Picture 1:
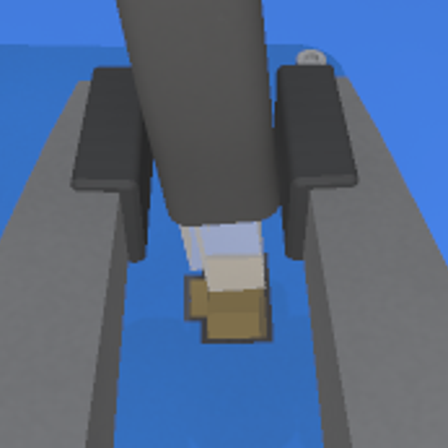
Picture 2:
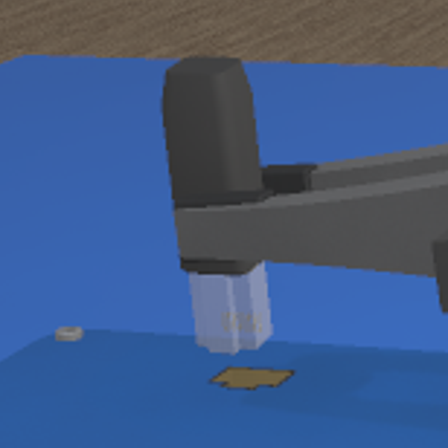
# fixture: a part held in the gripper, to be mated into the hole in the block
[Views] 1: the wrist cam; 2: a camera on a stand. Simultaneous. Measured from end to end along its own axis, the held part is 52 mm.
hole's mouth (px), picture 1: (236, 297)
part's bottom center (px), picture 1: (235, 252)
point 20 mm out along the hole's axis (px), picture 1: (238, 205)
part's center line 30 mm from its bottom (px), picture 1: (207, 80)
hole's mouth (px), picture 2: (252, 376)
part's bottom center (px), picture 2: (235, 341)
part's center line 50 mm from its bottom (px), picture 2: (204, 73)
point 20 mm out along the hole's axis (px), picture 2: (245, 268)
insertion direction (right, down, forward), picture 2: [0.05, 0.99, 0.15]
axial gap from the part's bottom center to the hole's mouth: 6.3 mm
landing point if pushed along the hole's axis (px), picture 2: (237, 375)
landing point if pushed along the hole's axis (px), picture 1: (235, 278)
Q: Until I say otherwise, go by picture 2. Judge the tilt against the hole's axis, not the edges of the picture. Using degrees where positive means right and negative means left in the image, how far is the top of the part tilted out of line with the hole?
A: -3°
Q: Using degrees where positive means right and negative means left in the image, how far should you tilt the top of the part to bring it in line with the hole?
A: 3°
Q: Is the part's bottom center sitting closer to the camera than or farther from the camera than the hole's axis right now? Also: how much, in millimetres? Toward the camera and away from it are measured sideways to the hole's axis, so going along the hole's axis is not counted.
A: farther, 1.3 mm
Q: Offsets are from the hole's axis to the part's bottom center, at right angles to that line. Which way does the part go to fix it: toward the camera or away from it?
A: Toward the camera, 1.3 mm.
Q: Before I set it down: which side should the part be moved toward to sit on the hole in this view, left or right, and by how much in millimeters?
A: Right, 2.6 millimeters
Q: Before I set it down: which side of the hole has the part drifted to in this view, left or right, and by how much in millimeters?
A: Left, 2.6 millimeters
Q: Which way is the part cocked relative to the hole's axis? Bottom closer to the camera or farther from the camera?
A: farther
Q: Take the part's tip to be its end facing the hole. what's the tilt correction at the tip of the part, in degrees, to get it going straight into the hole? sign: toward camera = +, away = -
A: +5°
